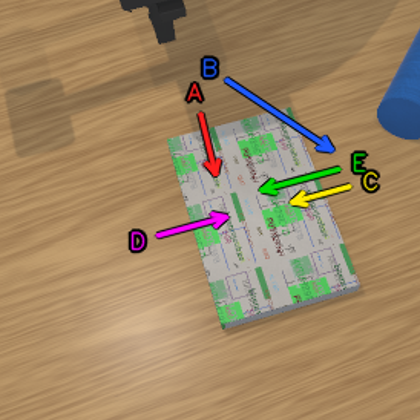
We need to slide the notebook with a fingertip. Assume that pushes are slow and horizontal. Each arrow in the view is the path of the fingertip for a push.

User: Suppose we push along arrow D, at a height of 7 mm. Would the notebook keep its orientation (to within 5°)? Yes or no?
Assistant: Yes
